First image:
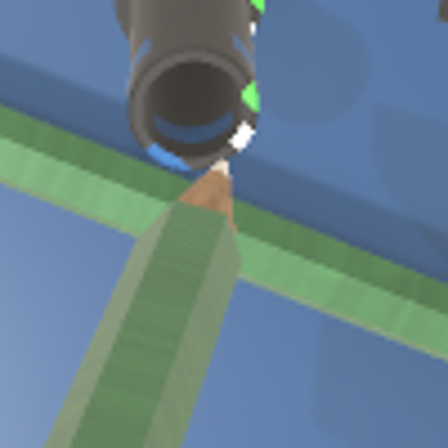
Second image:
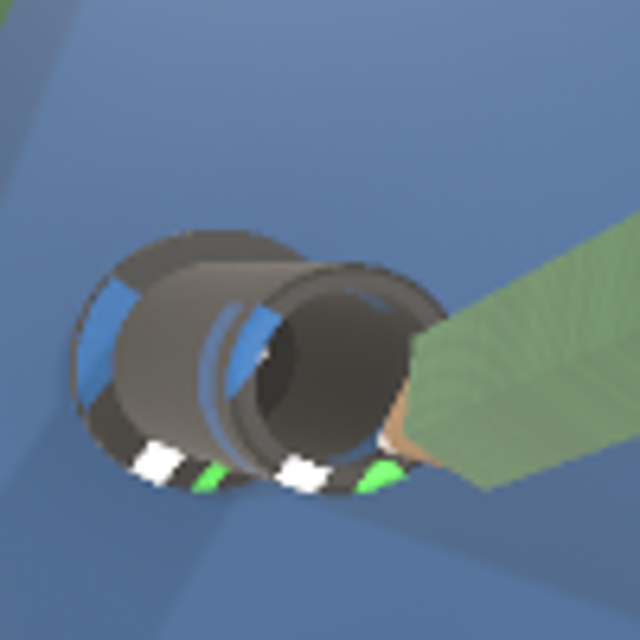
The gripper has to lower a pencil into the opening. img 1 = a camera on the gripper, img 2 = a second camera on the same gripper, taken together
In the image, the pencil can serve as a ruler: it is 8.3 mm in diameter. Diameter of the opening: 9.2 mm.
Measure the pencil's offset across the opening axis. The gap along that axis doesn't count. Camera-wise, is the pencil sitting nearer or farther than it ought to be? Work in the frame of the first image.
farther
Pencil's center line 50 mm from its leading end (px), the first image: (123, 419)
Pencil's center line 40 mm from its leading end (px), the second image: (634, 328)
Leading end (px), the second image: (387, 441)
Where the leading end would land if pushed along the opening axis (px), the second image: (334, 429)
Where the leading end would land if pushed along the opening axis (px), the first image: (220, 119)
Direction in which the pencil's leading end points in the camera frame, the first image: [0.26, -0.45, 0.86]
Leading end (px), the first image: (223, 164)
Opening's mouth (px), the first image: (192, 110)
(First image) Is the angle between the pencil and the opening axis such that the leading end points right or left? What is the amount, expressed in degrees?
Right, 9°
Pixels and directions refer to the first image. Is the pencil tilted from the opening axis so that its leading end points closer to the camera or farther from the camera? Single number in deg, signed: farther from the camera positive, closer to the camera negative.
+1
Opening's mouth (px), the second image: (349, 379)
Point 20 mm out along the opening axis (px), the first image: (195, 190)
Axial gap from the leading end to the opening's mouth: 11.5 mm
